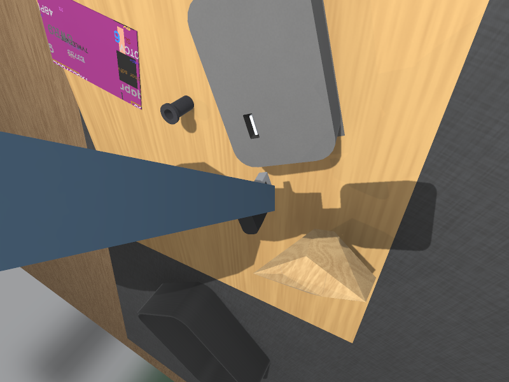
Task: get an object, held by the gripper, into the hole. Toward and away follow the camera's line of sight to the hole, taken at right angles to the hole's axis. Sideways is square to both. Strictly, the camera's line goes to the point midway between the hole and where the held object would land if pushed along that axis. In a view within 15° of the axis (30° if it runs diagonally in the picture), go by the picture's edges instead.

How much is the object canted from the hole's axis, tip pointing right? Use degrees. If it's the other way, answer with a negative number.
0

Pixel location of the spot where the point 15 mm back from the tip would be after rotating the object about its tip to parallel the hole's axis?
(257, 200)

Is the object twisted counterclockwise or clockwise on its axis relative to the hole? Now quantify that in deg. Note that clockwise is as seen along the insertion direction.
counterclockwise, 2 degrees

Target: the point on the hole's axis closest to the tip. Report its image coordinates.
(246, 132)

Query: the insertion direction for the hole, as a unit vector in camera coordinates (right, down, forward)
[0.31, -0.57, 0.76]

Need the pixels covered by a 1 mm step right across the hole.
2.1

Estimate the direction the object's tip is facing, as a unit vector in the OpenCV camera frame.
[0.31, -0.57, 0.76]

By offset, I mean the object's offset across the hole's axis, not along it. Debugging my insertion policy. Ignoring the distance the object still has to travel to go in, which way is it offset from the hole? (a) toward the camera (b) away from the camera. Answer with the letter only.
b

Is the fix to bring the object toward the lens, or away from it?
Toward the lens, 18.2 mm.

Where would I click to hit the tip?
(266, 182)

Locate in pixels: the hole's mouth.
(251, 126)

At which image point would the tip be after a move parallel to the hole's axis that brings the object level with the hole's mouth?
(270, 175)

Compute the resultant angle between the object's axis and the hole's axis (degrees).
0 degrees
